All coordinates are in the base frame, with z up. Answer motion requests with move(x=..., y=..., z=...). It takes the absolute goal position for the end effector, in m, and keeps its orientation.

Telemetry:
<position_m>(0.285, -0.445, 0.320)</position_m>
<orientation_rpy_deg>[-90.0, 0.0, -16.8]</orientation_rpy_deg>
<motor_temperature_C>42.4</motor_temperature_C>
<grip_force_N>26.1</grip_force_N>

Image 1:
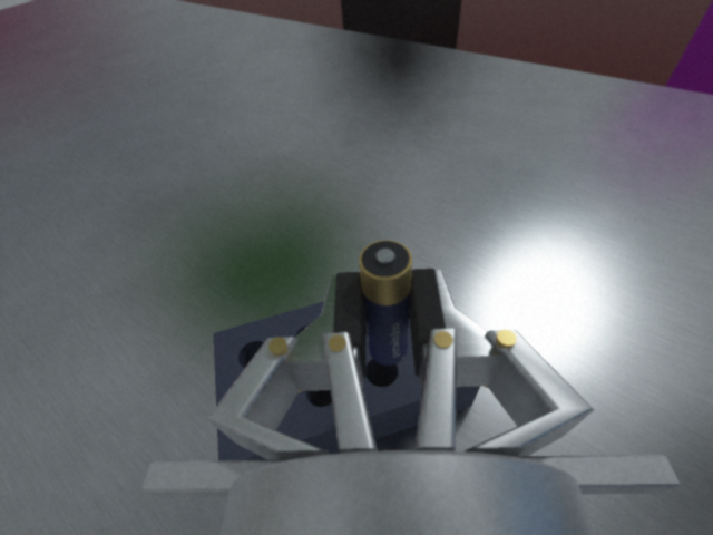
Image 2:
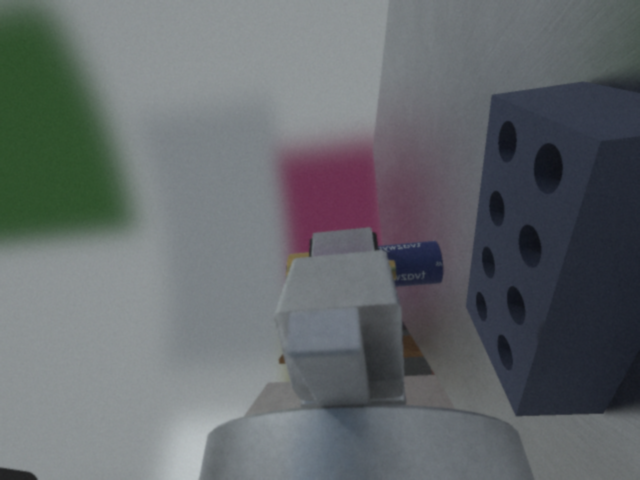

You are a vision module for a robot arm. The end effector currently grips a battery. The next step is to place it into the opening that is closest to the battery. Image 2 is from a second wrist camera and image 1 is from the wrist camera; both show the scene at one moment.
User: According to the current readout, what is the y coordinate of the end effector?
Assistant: -0.445 m
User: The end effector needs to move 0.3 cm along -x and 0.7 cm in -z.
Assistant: move(x=0.282, y=-0.445, z=0.313)
